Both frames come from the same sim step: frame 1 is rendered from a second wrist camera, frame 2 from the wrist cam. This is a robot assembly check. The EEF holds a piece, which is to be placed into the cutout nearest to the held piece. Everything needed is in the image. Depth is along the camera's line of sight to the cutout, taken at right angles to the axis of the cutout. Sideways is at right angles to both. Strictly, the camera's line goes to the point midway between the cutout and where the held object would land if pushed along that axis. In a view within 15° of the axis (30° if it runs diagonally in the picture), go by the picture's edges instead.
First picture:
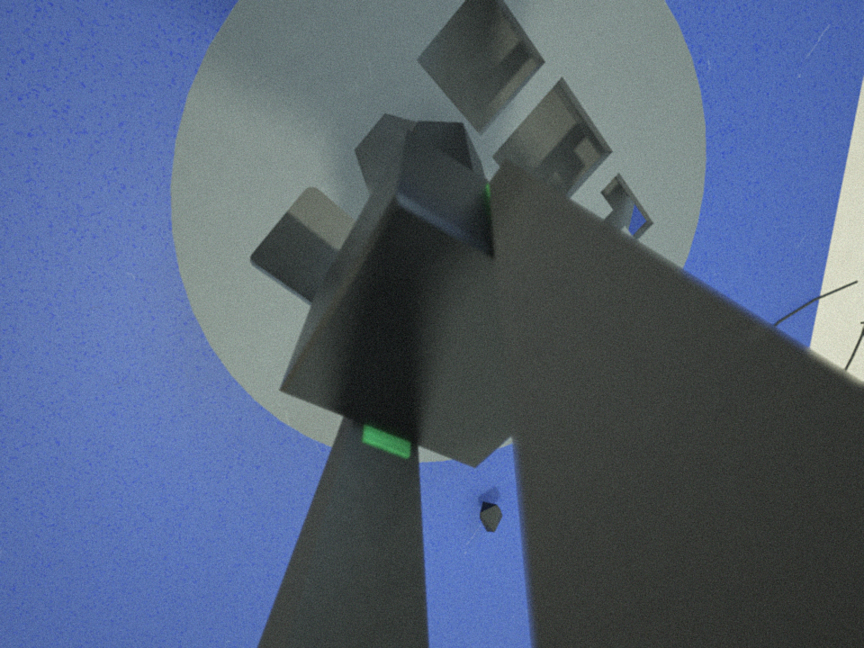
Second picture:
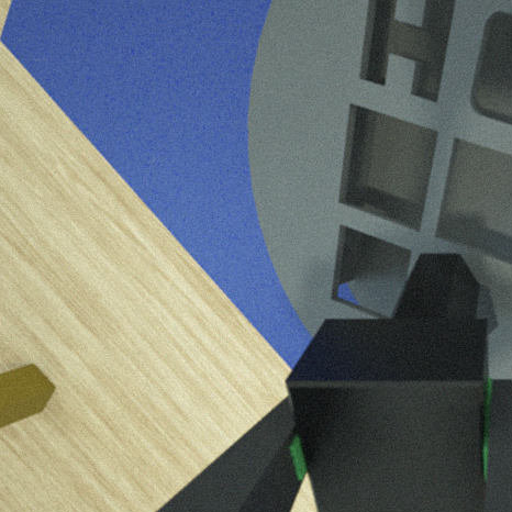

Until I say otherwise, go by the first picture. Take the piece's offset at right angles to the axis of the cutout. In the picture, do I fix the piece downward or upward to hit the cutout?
Fix it downward in the picture.

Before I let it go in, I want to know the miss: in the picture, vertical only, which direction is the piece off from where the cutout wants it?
Up

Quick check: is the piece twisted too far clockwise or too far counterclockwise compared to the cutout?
counterclockwise

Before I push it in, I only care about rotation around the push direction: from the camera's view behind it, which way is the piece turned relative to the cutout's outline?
Counterclockwise

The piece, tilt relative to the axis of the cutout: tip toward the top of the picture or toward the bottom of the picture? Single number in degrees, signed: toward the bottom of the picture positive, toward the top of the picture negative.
-17

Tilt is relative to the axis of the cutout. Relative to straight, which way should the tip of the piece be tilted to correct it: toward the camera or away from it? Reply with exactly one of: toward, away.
toward

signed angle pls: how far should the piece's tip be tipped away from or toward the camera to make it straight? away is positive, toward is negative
-12°

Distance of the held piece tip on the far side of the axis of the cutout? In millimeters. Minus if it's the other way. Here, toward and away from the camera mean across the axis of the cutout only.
13.5

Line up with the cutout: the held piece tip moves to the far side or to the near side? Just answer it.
Near side

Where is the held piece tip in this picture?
(438, 160)

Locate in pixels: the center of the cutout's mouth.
(398, 160)

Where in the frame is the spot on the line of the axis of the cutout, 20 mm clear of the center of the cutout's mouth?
(412, 166)

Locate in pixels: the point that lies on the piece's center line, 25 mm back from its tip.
(439, 184)

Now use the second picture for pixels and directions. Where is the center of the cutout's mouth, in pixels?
(463, 312)

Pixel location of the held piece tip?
(442, 285)

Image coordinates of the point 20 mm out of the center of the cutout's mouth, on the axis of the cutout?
(443, 324)

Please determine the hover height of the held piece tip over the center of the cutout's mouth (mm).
5.3

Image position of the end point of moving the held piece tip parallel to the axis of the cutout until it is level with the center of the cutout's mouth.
(447, 282)

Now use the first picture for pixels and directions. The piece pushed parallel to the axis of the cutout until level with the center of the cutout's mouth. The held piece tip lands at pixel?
(434, 159)

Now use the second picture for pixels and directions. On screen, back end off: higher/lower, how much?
Lower, 17°

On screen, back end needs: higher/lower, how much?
Higher, 17°

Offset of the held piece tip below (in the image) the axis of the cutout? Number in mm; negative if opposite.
-14.3

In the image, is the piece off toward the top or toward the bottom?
Top
